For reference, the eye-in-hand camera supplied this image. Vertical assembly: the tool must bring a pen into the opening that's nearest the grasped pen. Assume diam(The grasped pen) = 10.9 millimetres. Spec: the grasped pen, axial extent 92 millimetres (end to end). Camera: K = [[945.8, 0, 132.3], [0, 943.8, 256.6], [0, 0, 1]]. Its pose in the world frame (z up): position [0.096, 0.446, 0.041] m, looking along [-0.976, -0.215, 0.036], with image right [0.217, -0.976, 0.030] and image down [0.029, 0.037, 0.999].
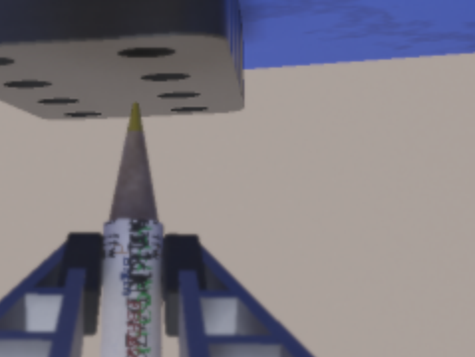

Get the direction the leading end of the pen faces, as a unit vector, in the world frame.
[-0.16, -0.09, -0.98]

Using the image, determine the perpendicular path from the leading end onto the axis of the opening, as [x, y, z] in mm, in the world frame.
[-6.4, -3.9, 0.0]

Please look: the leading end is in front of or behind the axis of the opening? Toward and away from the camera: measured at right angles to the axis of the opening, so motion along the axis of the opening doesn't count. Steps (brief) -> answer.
Leading end at [135, 103], opening at [146, 52]
Gap along the axis ≈ 10.6 mm
Pushed straight in, it lands at [134, 46]
Its miss has a component of 6.9 px toward the viewer
Scale that way ≈ 0.97 px/mm
Offset = 6.9 / 0.97 = 7.1 mm
Answer: In front

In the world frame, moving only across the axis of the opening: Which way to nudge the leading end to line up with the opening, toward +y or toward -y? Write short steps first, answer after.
Move to the right ≈ 2.3 mm, along [0.23, -0.97, 0.00]
Move away from the viewer ≈ 7.1 mm, along [-0.97, -0.23, 0.00]
y: 2.3 × -0.97 + 7.1 × -0.23 = -3.9 mm
Answer: -y

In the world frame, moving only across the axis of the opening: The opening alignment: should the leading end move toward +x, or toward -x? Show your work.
Move to the right ≈ 2.3 mm, along [0.23, -0.97, 0.00]
Move away from the viewer ≈ 7.1 mm, along [-0.97, -0.23, 0.00]
x: 2.3 × 0.23 + 7.1 × -0.97 = -6.4 mm
Answer: -x

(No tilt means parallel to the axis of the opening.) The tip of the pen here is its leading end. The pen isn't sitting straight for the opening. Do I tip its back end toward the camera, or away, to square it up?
Away

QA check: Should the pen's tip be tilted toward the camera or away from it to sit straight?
The tip should be tilted 10° toward the camera.

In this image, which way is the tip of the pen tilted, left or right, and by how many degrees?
Right, 3 degrees

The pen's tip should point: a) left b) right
a

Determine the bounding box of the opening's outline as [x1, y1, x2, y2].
[117, 47, 176, 57]

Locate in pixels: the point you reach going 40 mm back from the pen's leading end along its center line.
[131, 318]

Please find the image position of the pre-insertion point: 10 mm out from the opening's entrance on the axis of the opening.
[148, 104]

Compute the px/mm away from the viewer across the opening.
0.9

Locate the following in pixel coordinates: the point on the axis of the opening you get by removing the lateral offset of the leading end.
[148, 107]

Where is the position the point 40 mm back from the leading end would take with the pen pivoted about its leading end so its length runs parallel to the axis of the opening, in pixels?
[142, 317]
